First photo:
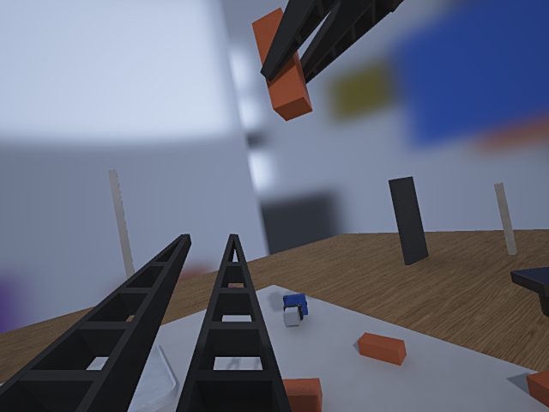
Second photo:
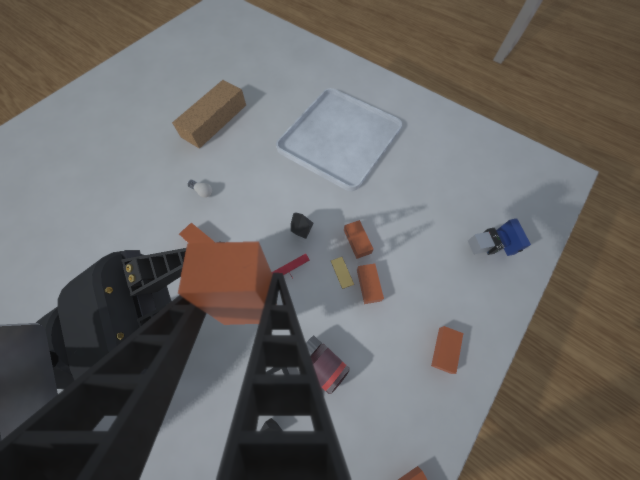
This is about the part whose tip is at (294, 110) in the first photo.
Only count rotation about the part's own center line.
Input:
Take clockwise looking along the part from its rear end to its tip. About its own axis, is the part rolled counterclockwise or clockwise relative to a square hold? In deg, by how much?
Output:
Counterclockwise, 1.9°
